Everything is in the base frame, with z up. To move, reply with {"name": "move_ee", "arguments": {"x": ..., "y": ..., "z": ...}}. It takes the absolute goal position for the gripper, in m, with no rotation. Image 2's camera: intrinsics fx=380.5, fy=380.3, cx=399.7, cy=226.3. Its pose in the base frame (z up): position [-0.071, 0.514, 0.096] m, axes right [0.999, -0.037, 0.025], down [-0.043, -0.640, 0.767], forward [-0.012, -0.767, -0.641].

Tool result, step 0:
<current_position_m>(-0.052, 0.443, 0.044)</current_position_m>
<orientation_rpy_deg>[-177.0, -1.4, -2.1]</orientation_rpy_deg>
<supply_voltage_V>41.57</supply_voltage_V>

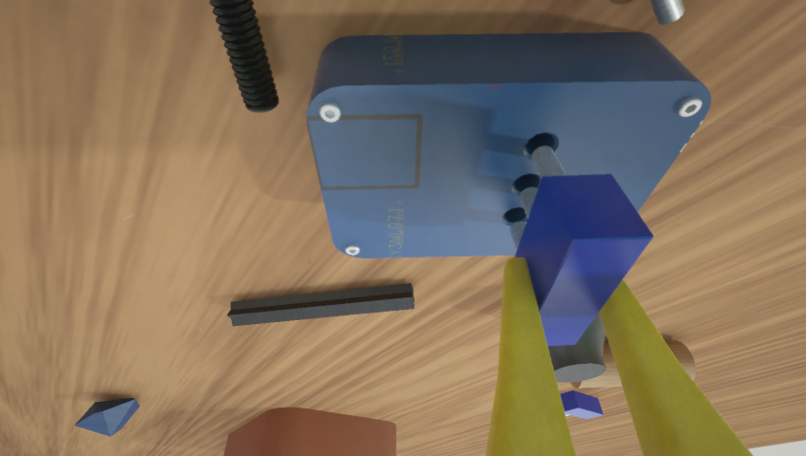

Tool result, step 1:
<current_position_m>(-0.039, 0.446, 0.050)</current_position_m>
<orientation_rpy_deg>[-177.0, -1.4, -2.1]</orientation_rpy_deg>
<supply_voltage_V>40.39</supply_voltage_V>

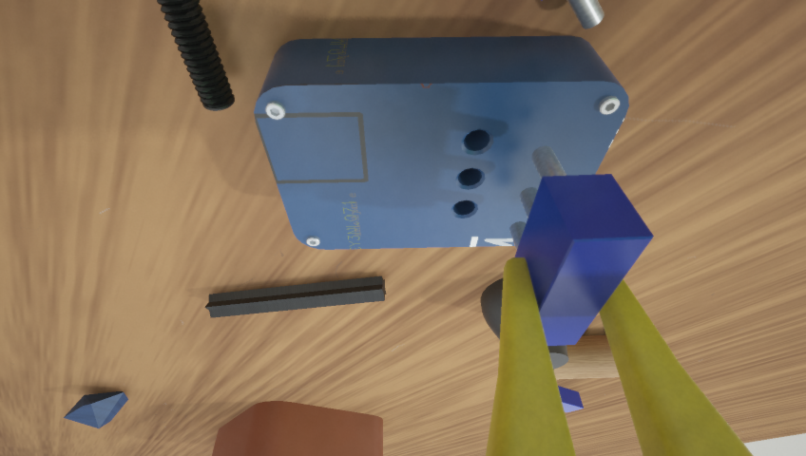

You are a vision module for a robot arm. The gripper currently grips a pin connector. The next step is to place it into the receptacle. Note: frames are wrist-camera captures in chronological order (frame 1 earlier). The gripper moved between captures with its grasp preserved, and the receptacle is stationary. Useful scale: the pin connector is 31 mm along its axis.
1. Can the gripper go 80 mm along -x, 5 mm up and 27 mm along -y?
{"name": "move_ee", "arguments": {"x": -0.119, "y": 0.419, "z": 0.055}}

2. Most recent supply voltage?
40.39 V
